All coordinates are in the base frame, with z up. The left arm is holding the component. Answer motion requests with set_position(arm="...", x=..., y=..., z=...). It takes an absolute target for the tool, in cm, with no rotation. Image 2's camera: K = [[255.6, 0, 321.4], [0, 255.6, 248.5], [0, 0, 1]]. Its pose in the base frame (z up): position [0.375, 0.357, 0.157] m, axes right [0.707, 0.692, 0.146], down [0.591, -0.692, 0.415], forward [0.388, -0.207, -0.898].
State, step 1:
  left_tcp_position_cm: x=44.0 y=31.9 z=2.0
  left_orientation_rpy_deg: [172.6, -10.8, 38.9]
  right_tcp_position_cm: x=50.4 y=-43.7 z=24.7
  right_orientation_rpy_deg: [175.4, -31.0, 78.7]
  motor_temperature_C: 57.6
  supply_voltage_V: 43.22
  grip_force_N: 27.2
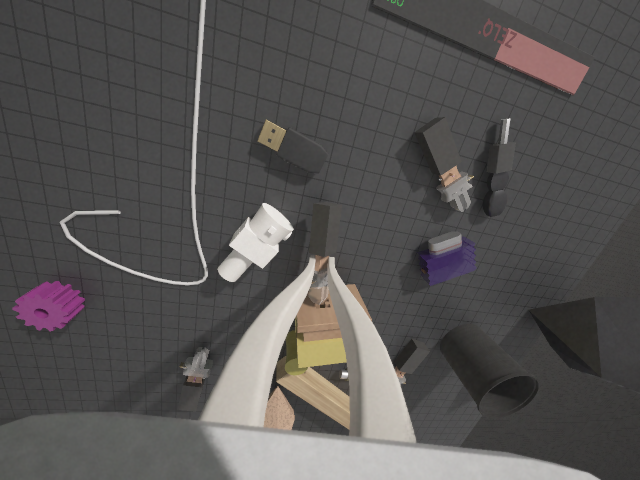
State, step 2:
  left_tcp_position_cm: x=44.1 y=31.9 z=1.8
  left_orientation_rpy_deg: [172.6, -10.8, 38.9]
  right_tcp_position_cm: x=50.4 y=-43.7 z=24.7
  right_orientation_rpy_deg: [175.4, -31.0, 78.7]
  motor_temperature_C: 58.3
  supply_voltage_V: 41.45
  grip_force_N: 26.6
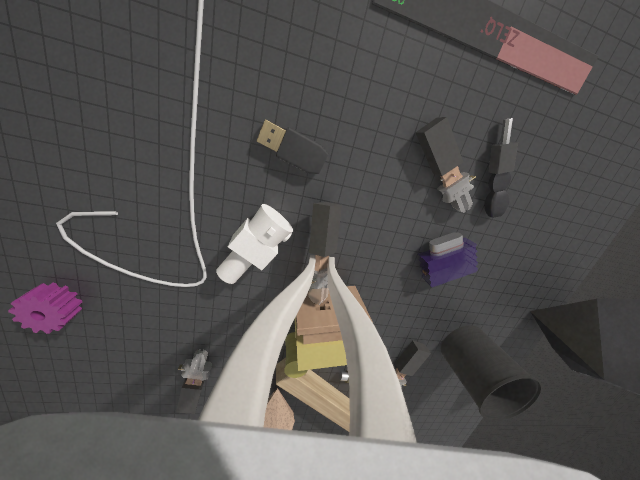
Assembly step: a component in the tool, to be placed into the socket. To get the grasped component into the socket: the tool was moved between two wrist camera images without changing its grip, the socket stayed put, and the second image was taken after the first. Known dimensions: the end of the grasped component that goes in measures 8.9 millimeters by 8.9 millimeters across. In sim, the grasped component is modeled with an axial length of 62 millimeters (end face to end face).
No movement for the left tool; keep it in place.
set_position(arm="left", x=44.1, y=31.9, z=1.8)
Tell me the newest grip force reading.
26.6 N
